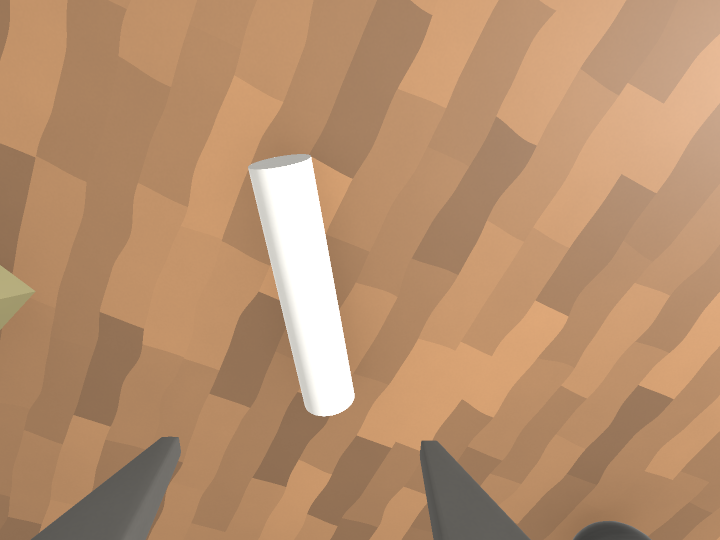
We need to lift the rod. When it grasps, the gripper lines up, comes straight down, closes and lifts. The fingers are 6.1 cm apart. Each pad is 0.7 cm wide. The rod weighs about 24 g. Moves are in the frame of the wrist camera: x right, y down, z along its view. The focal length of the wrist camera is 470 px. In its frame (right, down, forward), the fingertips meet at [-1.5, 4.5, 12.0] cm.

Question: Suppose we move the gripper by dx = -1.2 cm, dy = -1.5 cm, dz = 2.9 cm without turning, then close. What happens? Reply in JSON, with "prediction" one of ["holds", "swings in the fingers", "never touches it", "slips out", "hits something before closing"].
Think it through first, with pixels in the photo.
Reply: Open fingertips: [178, 363] and [371, 367]
Their height above the table: 3.0 cm
Way in: clear.
Between the pads: nothing. They close 1.1 cm short of it.
Answer: {"prediction": "never touches it"}

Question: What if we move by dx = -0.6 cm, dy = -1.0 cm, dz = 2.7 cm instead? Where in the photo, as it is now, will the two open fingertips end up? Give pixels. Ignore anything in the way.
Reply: [192, 381] and [388, 384]

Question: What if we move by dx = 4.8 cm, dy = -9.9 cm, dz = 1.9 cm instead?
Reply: [367, 80] and [572, 88]

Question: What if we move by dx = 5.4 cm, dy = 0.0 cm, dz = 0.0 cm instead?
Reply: [393, 445] and [630, 448]

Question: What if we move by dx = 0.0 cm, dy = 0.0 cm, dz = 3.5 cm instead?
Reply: [221, 405] and [406, 408]
